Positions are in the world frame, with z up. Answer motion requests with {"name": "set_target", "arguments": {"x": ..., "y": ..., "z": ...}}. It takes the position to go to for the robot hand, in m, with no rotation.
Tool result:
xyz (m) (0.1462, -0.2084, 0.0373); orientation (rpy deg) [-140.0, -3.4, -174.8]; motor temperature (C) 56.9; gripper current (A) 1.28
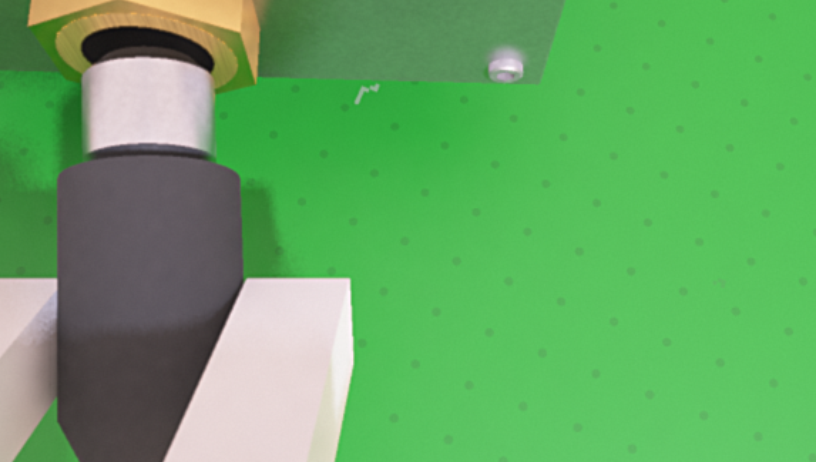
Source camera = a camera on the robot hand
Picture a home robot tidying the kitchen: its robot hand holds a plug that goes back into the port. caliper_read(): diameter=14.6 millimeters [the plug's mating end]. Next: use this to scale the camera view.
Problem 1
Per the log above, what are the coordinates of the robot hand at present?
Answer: (0.1462, -0.2084, 0.0373)
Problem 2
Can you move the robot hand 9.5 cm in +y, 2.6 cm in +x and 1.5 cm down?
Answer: {"name": "set_target", "arguments": {"x": 0.1722, "y": -0.1134, "z": 0.0223}}
